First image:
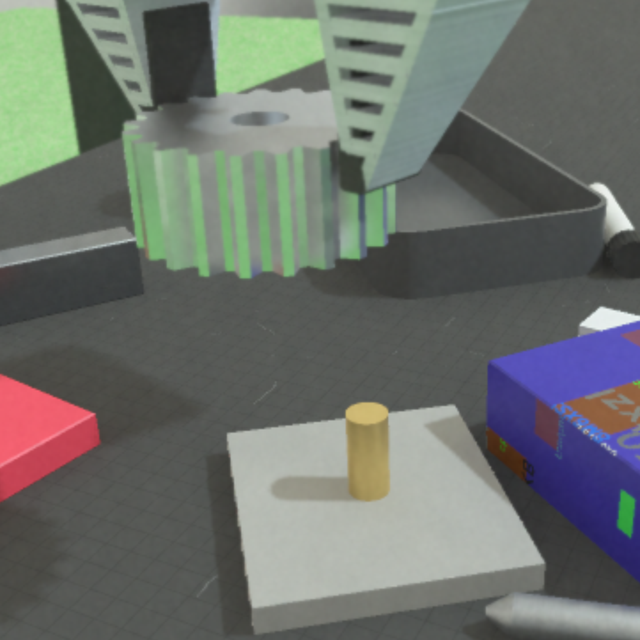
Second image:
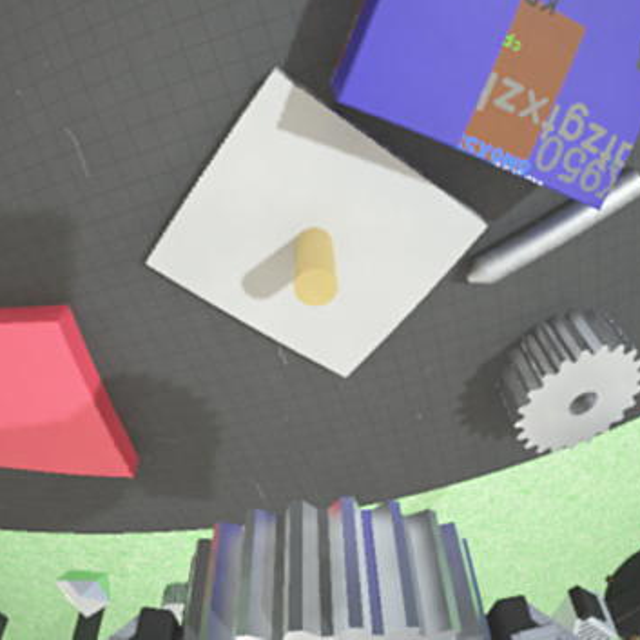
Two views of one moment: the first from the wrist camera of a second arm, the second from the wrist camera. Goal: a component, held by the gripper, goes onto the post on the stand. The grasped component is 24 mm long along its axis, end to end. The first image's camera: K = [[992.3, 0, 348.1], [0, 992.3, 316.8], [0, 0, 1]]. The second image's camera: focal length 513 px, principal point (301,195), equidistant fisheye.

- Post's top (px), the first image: (366,413)
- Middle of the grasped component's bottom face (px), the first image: (267,228)
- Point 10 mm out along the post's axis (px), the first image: (365,379)
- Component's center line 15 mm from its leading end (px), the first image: (262,160)
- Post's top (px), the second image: (316,288)
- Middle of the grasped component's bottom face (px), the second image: (330,569)
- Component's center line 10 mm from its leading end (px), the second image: (332,611)
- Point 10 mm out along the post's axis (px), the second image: (317,310)
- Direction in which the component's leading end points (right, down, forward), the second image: [0.00, -0.37, 0.93]
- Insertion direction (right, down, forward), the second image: [0.00, -0.37, 0.93]
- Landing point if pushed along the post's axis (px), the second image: (321,379)
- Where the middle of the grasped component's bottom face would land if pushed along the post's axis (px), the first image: (284,466)

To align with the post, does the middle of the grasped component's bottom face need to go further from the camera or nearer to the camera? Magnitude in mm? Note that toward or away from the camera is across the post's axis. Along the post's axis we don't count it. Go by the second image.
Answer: 31 mm nearer

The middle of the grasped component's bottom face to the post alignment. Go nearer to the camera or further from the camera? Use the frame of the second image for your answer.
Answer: Nearer

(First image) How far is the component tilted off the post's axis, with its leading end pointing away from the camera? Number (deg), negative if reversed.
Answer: 0
